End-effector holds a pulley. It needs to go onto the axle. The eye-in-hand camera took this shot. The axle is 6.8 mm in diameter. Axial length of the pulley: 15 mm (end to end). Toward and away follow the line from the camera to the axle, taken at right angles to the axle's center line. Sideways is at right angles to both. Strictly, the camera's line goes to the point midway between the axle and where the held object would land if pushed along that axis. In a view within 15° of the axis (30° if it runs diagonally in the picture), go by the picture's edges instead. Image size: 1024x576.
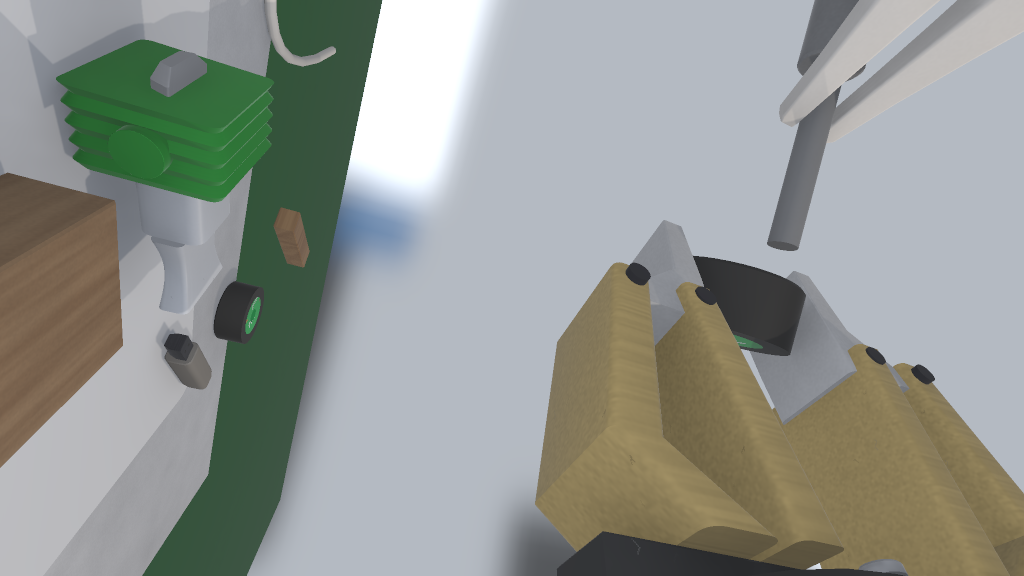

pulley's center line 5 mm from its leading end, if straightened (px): (725, 296)
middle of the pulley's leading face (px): (730, 277)
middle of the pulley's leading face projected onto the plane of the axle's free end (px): (739, 245)
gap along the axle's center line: 8.7 mm
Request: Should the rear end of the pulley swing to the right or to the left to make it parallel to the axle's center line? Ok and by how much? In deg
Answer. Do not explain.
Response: 1° right
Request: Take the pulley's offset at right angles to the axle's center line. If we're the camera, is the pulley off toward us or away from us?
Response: away from us
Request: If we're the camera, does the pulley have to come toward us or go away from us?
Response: toward us
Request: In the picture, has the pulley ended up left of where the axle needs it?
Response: Yes
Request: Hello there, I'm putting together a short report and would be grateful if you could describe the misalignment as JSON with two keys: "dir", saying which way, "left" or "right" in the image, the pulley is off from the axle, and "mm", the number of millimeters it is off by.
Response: {"dir": "left", "mm": 9.5}
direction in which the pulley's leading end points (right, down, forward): [0.30, -0.95, 0.08]
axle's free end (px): (782, 246)
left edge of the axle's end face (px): (766, 243)
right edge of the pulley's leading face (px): (806, 294)
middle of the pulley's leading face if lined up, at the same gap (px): (773, 281)
